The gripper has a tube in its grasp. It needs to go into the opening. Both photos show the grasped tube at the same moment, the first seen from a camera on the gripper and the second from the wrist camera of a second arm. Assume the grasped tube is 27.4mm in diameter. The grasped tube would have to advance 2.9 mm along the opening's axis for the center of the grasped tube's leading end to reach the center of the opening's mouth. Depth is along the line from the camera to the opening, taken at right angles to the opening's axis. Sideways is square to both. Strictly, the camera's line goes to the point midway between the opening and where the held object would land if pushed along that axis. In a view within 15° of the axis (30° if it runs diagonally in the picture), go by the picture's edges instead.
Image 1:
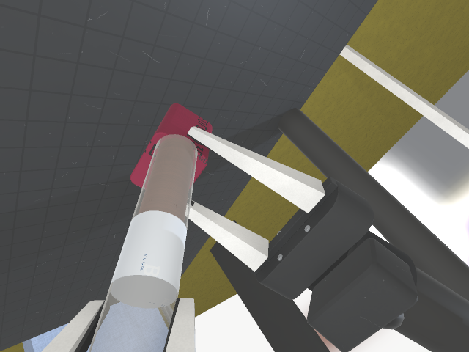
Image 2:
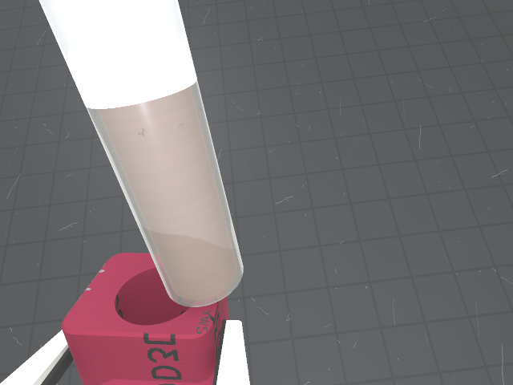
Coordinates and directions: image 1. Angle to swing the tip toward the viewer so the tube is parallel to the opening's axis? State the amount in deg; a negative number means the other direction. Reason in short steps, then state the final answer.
If it were straight, the tube would be seen about 28° from end-on
It's seen about 37° from end-on
Its rear end leans 37 - 28 = 9° away from the viewer, so its tip points toward the viewer
Answer: -9

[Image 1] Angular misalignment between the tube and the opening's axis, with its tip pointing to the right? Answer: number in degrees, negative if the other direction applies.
-4

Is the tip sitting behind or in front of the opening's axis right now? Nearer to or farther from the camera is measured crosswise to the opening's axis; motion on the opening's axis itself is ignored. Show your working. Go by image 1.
Image 1: tip at [176, 151], opening at [173, 169]
Image 2: tip at [205, 276], opening at [158, 292]
Let g be the gap along the axis, d the offset away from image 1's camera, and s the offset to the right in image 1
s ≈ -1.8 mm
In image 1 it looks -12.5 mm out along the axis: 0.52 g + 0.85 d + 0.01 s = -12.5
In image 2 it looks 0.9 mm out along the axis: 0.76 g + 0.15 d - 0.64 s = 0.9
Solving: g = 2.9 mm, d = -16.5 mm
Answer: In front
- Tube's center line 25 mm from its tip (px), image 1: [171, 175]
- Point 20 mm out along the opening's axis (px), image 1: [168, 185]
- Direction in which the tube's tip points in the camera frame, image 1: [-0.01, -0.66, 0.75]
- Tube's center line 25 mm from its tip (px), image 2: [186, 220]
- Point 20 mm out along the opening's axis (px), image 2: [149, 244]
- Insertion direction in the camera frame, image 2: [0.01, 0.90, 0.44]
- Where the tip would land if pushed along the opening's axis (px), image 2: [206, 283]
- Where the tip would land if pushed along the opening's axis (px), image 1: [177, 149]
